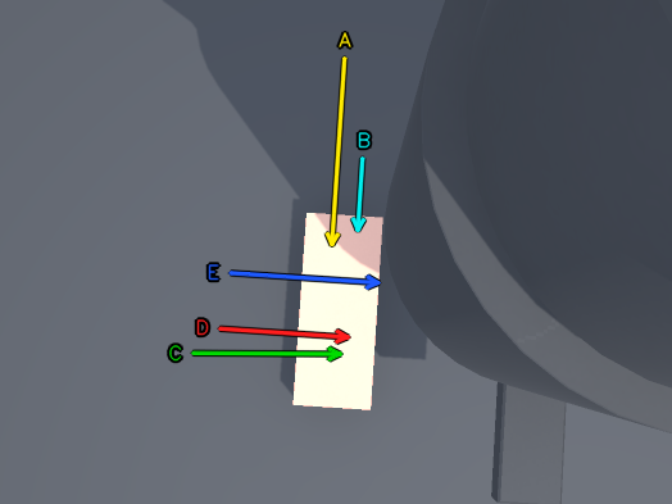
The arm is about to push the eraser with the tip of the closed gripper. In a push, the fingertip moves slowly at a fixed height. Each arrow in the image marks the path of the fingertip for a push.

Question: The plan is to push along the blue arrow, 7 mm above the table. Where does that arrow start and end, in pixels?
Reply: From (231, 273) to (377, 282)

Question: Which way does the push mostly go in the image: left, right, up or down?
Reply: right

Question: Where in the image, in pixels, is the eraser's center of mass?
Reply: (338, 311)

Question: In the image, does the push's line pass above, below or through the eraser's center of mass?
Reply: Above it

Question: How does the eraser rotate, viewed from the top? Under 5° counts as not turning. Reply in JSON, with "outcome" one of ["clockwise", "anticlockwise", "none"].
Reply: {"outcome": "clockwise"}
